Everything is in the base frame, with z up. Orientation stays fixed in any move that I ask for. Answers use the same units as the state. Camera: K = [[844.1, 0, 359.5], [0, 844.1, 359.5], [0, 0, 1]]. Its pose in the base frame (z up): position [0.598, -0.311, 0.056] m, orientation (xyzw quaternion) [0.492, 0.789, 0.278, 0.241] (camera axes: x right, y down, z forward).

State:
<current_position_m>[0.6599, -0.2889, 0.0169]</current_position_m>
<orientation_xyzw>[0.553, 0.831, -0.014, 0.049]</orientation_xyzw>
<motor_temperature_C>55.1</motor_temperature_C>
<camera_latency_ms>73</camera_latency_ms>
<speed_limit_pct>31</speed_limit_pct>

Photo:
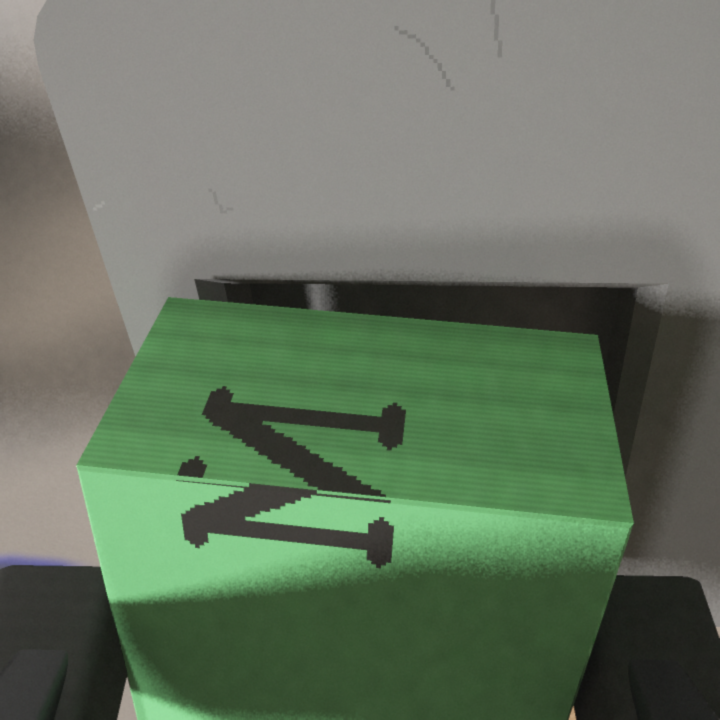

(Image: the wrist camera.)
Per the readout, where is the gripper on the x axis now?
0.6599

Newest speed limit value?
31%
